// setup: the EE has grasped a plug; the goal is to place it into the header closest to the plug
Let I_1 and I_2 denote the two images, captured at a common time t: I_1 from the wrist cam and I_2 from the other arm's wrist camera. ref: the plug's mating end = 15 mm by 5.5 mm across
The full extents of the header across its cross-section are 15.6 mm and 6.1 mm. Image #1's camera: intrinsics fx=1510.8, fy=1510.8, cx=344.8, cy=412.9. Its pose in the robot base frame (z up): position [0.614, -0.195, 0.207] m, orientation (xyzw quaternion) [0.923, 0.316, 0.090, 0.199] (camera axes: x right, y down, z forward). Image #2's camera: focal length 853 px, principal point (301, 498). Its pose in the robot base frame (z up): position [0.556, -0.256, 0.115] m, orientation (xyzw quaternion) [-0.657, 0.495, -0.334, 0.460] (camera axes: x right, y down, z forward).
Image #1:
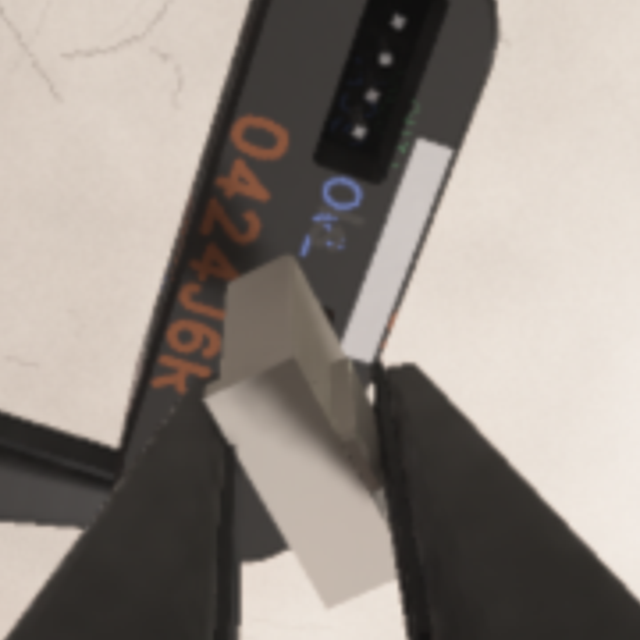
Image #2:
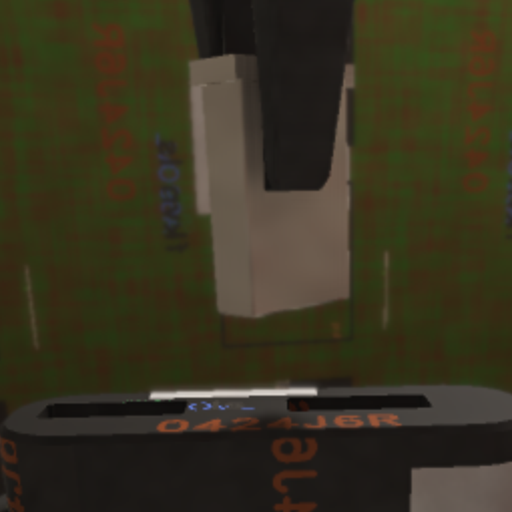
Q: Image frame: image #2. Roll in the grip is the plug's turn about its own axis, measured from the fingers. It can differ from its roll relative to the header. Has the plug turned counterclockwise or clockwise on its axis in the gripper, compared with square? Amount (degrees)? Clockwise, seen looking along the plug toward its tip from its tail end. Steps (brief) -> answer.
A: Across its tip, its midline runs from (267, 304) to (305, 308)
Square in the fingers, that would run from (276, 303) to (297, 309)
So it's rolled about 23° counterclockwise
So: 23° counterclockwise
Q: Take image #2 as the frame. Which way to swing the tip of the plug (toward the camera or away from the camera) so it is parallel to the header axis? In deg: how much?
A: 0°
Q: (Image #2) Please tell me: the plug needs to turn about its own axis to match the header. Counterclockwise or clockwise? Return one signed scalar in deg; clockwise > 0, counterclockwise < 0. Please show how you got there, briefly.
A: Across its tip, its midline runs from (267, 304) to (305, 308)
Matched to the header, that would run from (285, 302) to (287, 310)
So it's rolled about 45° counterclockwise
So: 45
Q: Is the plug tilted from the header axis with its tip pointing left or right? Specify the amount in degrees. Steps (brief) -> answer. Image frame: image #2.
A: Tip at (286, 306)
10 mm back along its center line: (281, 205)
If it were straight, that would be at (284, 205)
The difference has a component of 2.2 px left
At about 9.91 px/mm, that's 2.2 / 9.91 = 0.2 mm
Its tail end leans asin(0.2 / 10) = 1° that way, so its tip points right
So: 1° right
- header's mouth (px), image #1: (272, 382)
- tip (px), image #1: (303, 351)
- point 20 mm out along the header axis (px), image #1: (272, 496)
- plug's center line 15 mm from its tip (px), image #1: (308, 435)
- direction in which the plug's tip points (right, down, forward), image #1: [-0.04, -0.40, 0.91]
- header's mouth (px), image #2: (357, 402)
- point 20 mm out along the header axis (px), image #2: (359, 210)
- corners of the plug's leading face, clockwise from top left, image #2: (215, 314), (314, 295), (351, 298), (253, 318)
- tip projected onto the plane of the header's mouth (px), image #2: (288, 404)
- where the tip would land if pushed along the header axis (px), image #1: (301, 301)
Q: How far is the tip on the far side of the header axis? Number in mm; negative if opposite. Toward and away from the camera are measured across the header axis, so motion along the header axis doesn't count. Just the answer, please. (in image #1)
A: -7.2
